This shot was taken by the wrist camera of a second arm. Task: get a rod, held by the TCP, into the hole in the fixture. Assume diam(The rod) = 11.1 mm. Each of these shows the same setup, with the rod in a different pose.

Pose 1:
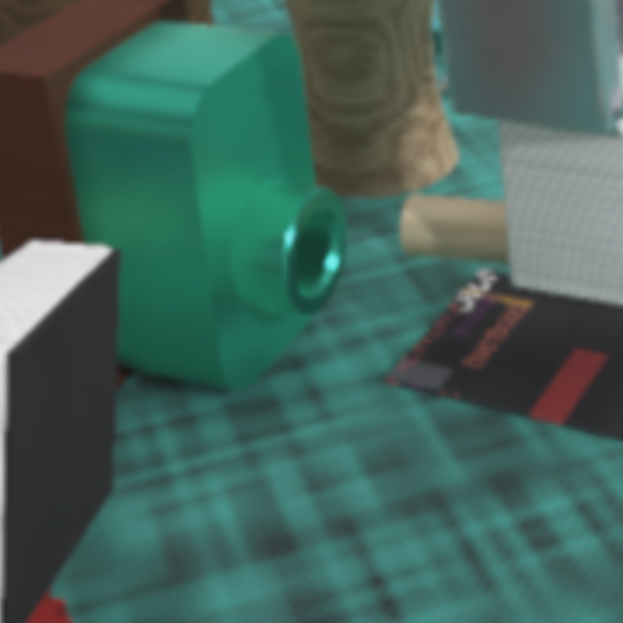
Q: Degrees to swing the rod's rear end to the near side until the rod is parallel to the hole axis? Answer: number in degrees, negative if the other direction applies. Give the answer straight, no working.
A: 6
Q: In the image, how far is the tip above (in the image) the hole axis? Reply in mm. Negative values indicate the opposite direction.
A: 8
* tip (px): [410, 224]
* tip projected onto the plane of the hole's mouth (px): [368, 217]
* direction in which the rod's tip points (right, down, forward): [-0.94, -0.04, 0.35]

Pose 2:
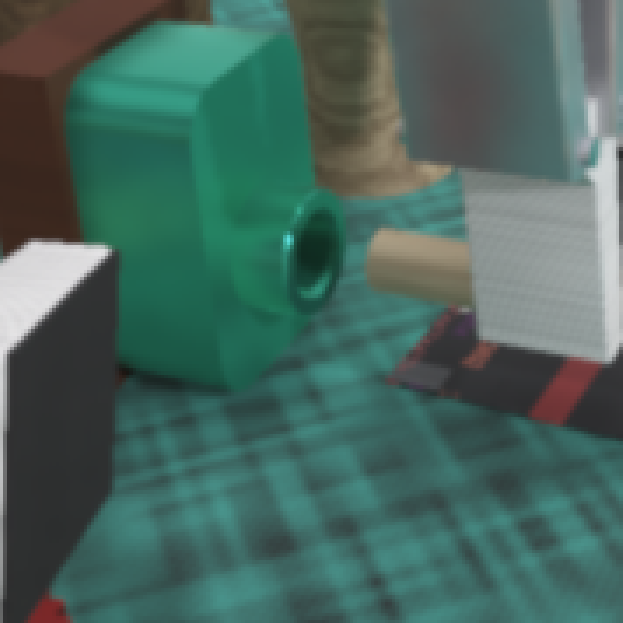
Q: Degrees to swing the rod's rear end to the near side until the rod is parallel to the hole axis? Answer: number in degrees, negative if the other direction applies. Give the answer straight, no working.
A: 0
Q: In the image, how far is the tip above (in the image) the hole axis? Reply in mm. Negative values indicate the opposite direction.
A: 1
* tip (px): [380, 259]
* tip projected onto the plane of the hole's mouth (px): [330, 250]
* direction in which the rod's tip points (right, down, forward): [-0.89, -0.08, 0.45]

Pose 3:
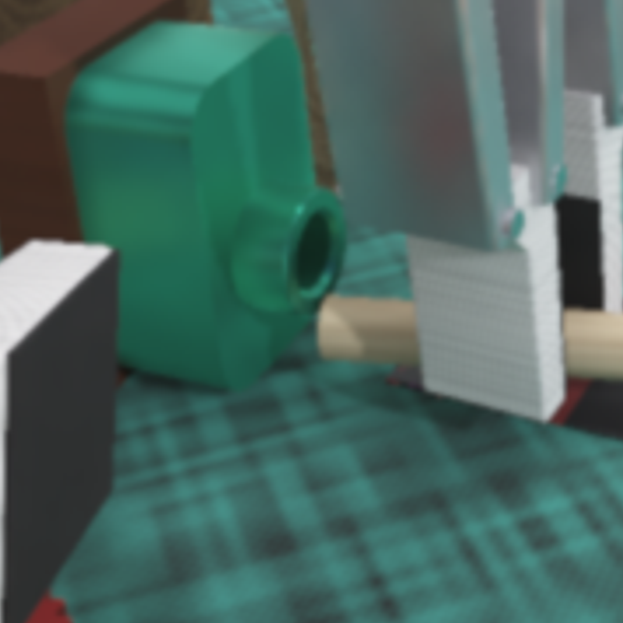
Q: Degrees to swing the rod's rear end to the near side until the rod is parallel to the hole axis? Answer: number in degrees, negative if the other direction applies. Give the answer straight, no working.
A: 11
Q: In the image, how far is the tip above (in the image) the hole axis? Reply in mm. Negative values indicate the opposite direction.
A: -13
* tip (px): [327, 327]
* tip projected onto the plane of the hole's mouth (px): [317, 325]
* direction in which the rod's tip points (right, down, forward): [-0.97, -0.01, 0.26]

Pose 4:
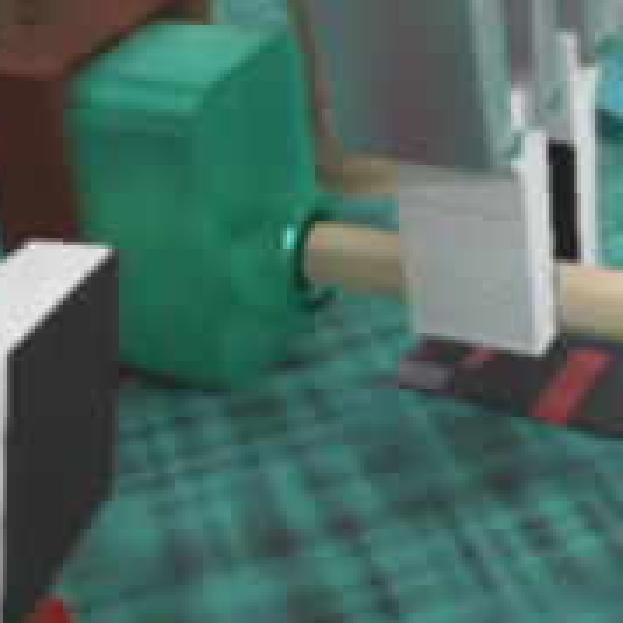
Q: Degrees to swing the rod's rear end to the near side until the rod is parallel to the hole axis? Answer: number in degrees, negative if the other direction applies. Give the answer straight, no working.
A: 0
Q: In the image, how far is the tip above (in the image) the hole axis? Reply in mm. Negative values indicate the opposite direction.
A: 0
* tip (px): [318, 252]
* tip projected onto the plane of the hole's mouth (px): [317, 252]
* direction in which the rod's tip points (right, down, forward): [-0.89, -0.08, 0.45]

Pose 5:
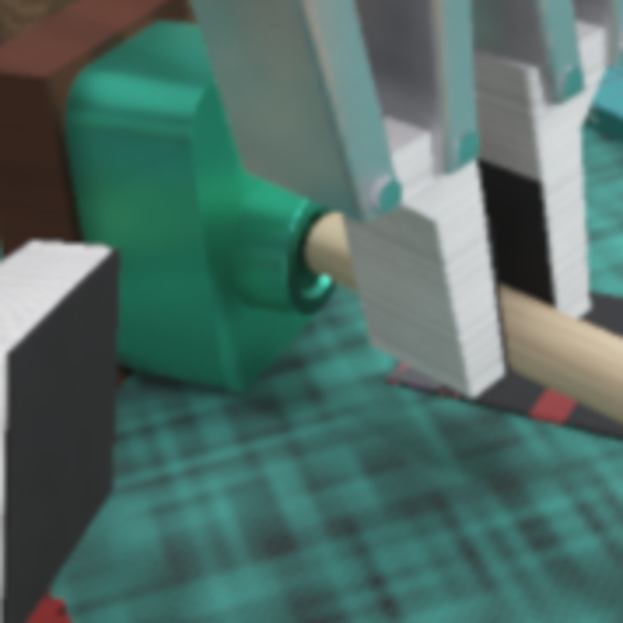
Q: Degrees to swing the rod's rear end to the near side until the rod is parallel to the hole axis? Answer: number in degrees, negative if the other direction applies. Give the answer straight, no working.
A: -17
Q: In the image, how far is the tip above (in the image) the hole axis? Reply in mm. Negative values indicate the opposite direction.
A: 2
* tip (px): [330, 243]
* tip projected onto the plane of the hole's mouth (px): [315, 241]
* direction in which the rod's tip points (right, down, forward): [-0.68, -0.21, 0.71]

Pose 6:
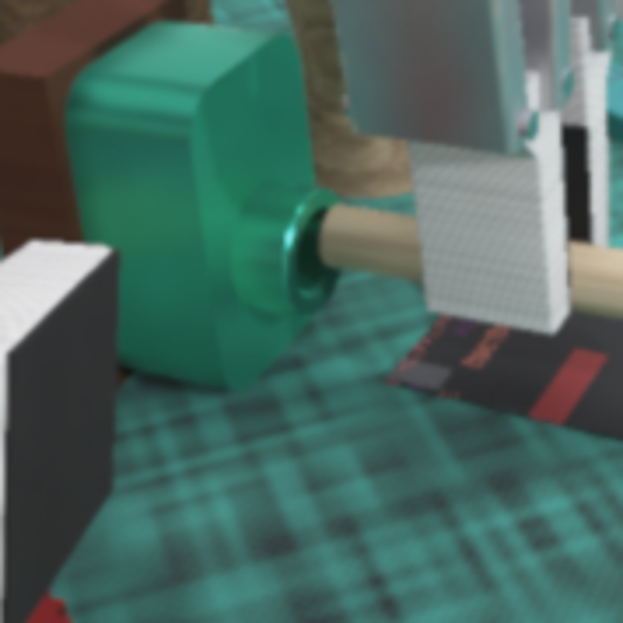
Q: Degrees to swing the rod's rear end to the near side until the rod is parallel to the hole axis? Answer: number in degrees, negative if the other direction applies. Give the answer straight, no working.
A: 0
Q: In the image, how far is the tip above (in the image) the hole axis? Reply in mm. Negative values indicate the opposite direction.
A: 4
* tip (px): [334, 235]
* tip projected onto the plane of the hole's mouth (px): [333, 235]
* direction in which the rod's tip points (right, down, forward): [-0.89, -0.08, 0.45]

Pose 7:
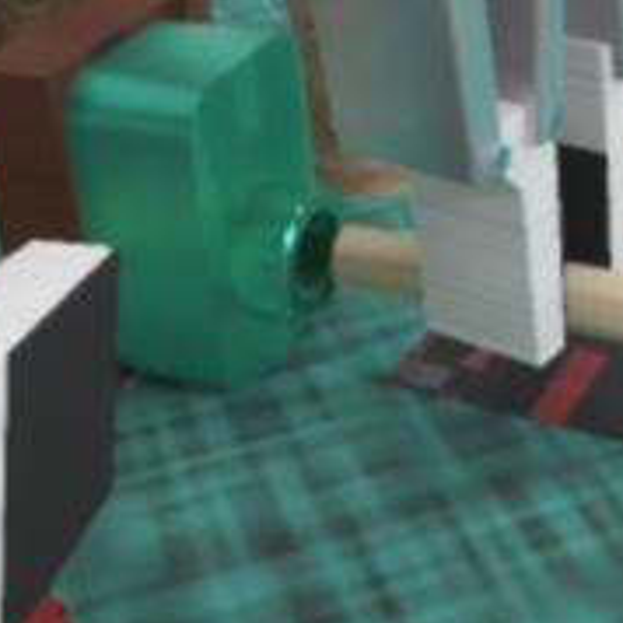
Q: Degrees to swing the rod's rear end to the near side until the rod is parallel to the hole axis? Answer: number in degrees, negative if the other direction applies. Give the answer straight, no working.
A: 0
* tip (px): [346, 255]
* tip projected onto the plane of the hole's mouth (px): [333, 253]
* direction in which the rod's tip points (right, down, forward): [-0.89, -0.09, 0.45]

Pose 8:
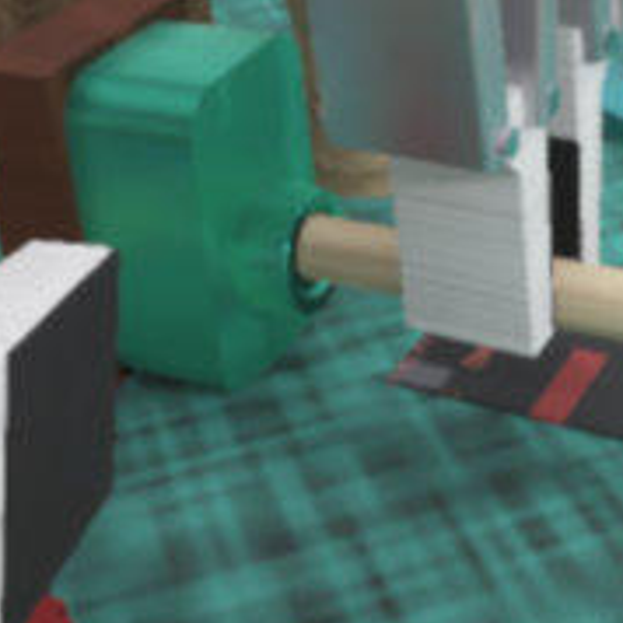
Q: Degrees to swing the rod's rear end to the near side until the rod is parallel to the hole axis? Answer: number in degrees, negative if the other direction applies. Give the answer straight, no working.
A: 2
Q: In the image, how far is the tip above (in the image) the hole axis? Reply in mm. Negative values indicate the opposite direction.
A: 1
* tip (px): [312, 246]
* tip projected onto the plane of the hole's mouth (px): [305, 245]
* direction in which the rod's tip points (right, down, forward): [-0.90, -0.11, 0.42]
